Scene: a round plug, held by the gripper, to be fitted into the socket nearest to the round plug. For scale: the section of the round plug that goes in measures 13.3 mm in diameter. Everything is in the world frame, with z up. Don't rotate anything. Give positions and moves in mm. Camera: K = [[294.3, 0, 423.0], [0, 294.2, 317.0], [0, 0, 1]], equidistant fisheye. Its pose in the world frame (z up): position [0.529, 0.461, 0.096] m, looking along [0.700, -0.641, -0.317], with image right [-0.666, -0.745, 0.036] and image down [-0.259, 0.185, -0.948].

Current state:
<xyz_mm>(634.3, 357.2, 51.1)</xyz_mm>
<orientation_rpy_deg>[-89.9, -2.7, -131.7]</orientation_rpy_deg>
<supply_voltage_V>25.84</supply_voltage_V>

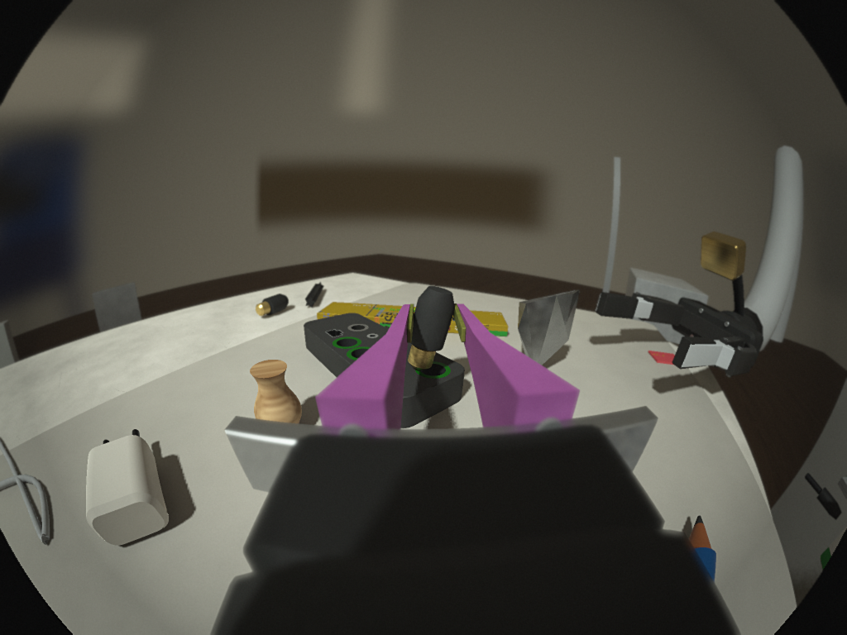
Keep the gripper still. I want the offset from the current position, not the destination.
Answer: (0.0, 0.0, 0.0)

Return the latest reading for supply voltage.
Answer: 25.84 V

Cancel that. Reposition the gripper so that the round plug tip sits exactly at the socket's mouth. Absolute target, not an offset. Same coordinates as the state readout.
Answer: (628.9, 351.8, 49.1)
